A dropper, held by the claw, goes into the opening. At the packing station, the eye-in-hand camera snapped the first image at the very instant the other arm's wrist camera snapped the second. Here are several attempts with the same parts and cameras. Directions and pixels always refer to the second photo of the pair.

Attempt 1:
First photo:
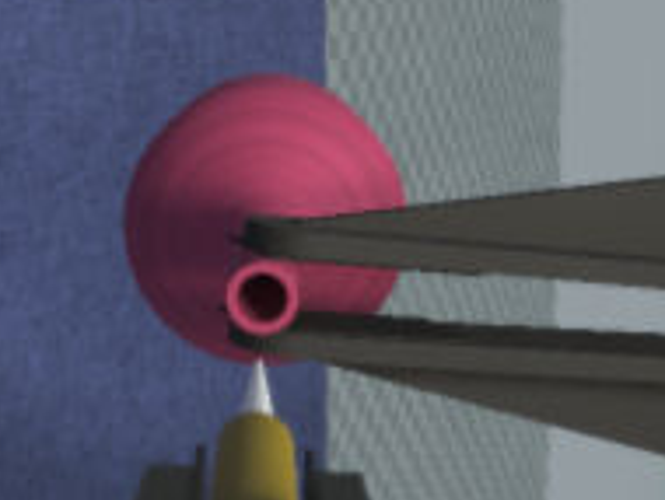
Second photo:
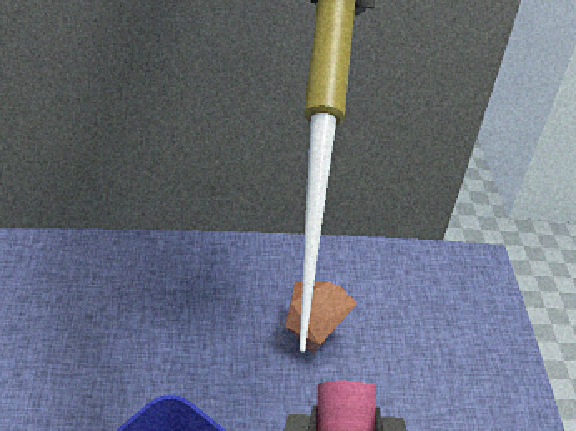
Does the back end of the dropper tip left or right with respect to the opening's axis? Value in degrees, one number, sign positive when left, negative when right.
-2
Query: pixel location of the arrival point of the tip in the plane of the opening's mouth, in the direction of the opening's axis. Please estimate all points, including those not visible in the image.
(300, 383)
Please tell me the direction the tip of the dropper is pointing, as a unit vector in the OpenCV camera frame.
[-0.06, 0.96, -0.26]
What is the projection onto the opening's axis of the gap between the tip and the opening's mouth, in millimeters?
6.5 mm

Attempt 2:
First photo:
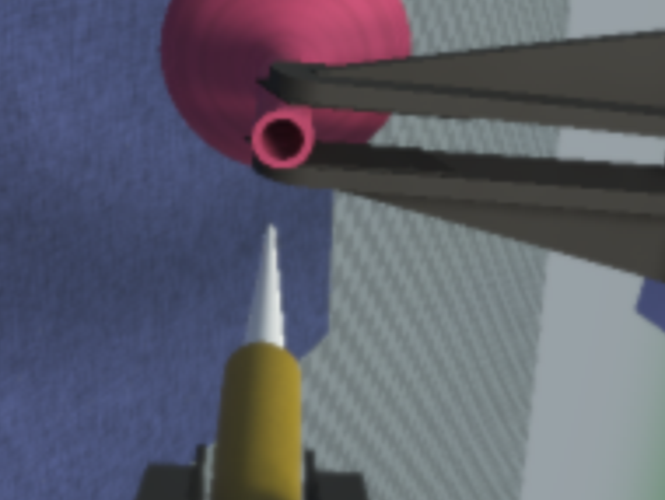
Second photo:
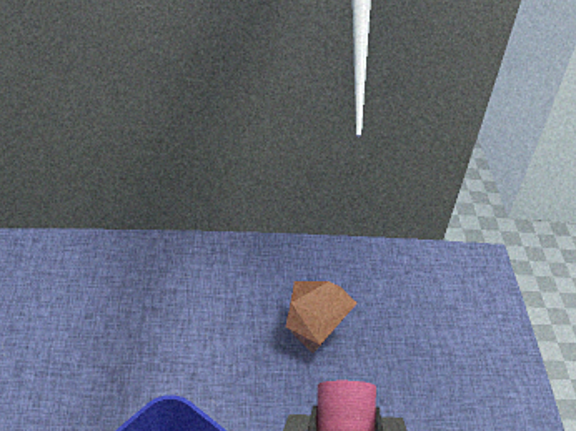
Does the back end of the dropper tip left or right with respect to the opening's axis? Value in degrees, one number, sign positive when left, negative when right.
1
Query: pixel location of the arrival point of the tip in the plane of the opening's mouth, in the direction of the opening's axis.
(351, 387)
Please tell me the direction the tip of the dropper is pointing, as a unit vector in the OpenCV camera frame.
[-0.01, 0.97, -0.25]
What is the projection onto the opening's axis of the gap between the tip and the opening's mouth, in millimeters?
56.5 mm
